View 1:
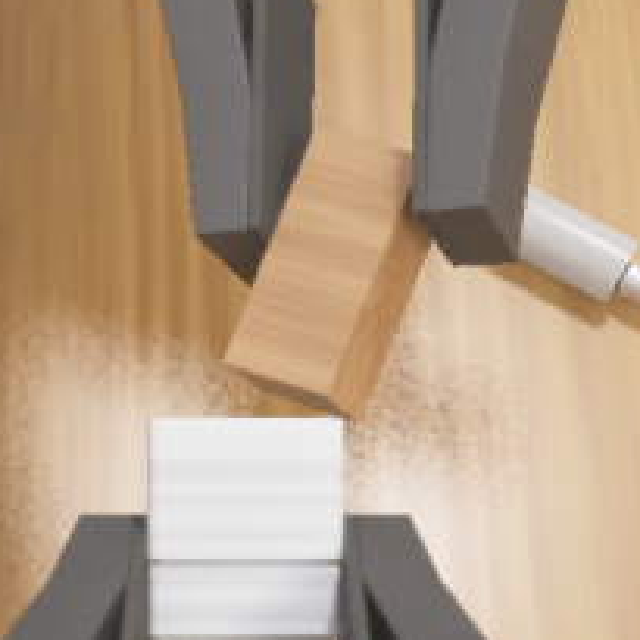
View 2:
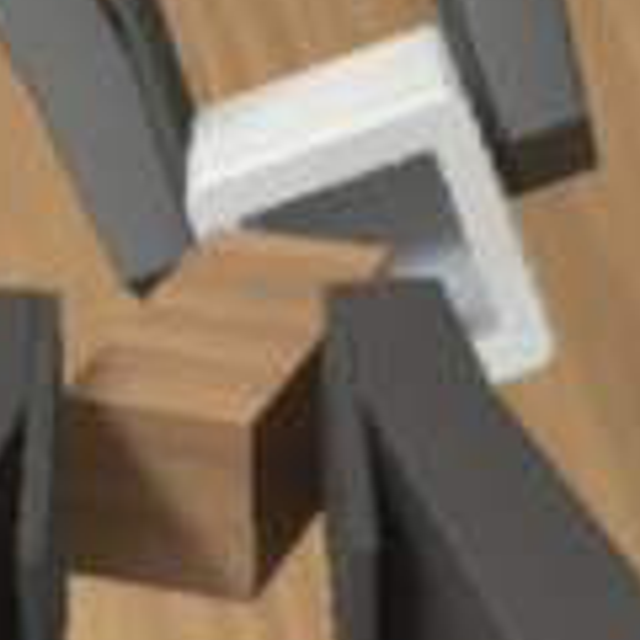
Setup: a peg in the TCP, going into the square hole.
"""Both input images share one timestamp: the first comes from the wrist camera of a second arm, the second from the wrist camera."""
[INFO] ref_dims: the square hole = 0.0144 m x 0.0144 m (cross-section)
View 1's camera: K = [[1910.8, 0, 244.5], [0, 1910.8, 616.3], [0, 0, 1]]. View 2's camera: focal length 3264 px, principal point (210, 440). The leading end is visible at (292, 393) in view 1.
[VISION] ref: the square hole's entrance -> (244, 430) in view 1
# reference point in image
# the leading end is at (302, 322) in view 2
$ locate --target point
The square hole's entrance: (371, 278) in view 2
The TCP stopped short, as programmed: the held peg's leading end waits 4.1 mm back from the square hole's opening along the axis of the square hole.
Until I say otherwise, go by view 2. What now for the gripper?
Tilt the peg's rear end 21.0° right and 5.3° towards the camera, pivoting on its leading end. Roll it 21.0° counterclockwise, as seen from its rear end. Move the peg 5.1 mm right and 1.4 mm towards the camera. Then push it straight in.
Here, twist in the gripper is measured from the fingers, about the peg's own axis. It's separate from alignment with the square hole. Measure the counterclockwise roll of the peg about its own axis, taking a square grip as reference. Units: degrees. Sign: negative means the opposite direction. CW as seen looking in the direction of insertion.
-0.1
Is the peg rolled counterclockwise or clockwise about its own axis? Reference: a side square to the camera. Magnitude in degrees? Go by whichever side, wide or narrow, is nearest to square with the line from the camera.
counterclockwise, 35.5°
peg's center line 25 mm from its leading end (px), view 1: (376, 182)
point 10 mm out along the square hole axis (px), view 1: (244, 339)
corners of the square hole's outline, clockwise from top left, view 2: (238, 220), (434, 149), (502, 336), (310, 404)
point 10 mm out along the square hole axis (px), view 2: (377, 322)
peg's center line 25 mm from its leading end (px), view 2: (170, 483)
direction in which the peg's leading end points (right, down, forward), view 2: [0.35, -0.43, 0.83]
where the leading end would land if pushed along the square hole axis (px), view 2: (301, 304)
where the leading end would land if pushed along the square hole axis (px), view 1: (292, 430)
